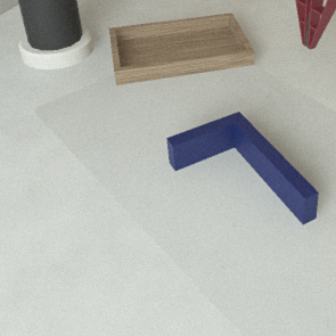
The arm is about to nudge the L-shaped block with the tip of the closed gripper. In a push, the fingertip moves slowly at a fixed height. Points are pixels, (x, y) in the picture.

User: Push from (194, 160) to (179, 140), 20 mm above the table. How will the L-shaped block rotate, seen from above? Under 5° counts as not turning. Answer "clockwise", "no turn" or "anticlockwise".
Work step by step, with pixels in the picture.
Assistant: In the picture, it goes mostly up.
The center of mass is at (245, 156).
The push's line passes left of the center of mass.
Pushing up, left of the center of mass, turns it clockwise.
Answer: clockwise
